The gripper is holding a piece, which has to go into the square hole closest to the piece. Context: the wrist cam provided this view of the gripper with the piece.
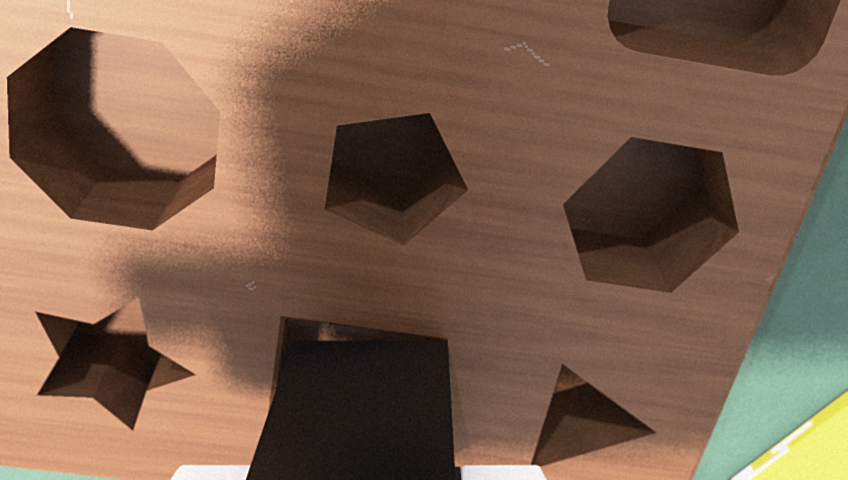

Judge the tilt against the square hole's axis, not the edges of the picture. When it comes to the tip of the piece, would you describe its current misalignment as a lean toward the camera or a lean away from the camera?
Away

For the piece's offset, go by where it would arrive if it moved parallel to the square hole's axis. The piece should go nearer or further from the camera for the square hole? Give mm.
Nearer, 0.7 mm.

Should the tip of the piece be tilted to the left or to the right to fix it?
The tip should be tilted to the left.

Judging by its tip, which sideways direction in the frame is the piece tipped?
Right

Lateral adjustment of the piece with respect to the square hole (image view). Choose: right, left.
Left

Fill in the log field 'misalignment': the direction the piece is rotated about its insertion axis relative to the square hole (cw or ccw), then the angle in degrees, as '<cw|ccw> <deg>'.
ccw 10

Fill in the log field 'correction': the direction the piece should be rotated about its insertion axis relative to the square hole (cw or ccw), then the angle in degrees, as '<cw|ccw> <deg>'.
cw 10

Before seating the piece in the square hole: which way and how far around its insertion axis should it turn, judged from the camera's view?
clockwise 10°
